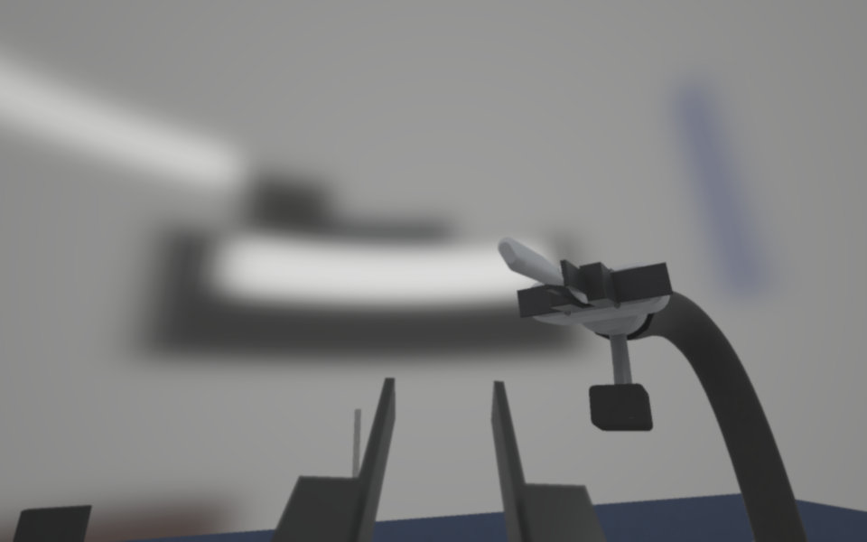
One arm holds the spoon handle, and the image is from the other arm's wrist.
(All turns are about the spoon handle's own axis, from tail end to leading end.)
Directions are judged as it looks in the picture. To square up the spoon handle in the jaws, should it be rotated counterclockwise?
no
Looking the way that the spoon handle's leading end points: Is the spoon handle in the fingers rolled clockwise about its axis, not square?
yes
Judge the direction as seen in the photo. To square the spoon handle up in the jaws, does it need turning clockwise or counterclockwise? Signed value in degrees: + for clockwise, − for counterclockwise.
23
